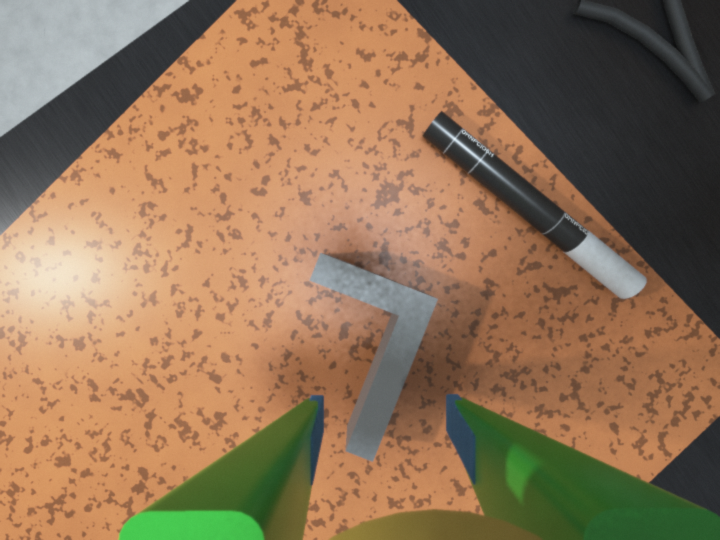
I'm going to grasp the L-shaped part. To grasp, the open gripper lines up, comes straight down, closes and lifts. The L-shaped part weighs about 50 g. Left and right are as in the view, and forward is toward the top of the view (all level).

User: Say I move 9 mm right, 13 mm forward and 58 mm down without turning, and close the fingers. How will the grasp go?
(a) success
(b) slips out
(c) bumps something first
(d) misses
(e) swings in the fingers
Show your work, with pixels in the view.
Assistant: Open fingertips: [350, 347] and [437, 347]
Their height above the table: 3 mm
Way in: clear.
The fingers overlap it by 26 mm from their tips.
Width at the pads: 21 mm
Once gripped, the pads press on it head-on.
Weight: about 50 g
Center of mass: [378, 337], 11 mm horizontally from the middle of where it's gripped
The pads can hold that.
Answer: a

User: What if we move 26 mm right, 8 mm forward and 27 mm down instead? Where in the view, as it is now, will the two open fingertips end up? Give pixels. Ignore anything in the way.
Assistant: [385, 372] and [487, 372]

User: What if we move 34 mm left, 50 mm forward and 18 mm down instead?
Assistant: [251, 286] and [360, 285]

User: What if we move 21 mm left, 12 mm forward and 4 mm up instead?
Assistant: [268, 387] and [393, 387]
